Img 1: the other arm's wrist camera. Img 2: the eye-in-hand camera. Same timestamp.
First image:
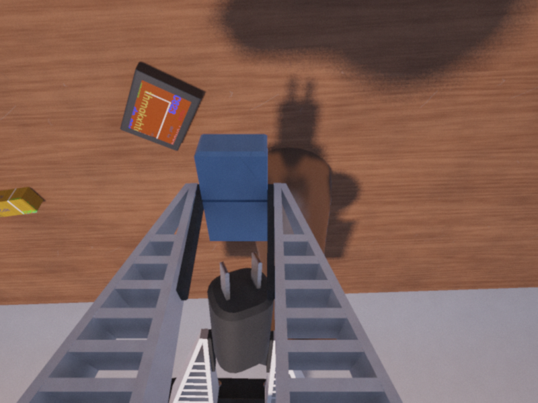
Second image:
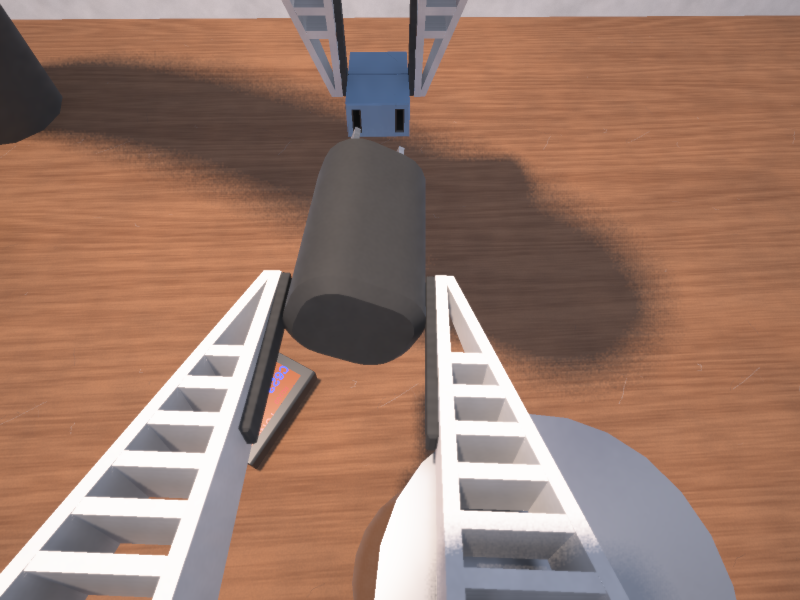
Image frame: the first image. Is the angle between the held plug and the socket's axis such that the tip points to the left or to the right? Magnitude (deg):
right, 3.6°
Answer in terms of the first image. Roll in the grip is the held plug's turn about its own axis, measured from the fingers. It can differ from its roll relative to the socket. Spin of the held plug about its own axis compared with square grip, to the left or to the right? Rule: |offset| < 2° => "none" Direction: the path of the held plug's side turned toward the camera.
right
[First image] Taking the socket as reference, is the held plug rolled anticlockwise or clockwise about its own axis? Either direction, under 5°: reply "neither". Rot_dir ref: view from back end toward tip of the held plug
clockwise
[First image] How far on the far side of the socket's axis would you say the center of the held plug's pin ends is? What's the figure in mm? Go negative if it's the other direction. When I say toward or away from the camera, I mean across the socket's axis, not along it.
-2
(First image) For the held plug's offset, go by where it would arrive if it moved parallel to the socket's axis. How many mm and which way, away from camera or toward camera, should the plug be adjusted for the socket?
2 mm away from the camera.
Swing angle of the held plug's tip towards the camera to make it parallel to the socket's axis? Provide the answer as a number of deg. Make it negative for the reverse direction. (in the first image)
2.4
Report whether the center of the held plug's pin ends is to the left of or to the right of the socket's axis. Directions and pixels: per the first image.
left
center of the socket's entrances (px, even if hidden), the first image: (239, 229)
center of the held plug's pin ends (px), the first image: (240, 262)
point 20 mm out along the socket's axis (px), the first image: (243, 266)
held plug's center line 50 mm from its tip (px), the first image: (241, 333)
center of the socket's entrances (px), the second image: (378, 121)
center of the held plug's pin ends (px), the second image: (375, 146)
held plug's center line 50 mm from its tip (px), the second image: (359, 278)
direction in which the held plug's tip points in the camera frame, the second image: [0.03, -0.76, 0.65]
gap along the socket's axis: 15 mm
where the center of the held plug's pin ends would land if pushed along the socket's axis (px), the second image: (376, 115)
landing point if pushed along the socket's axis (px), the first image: (238, 233)
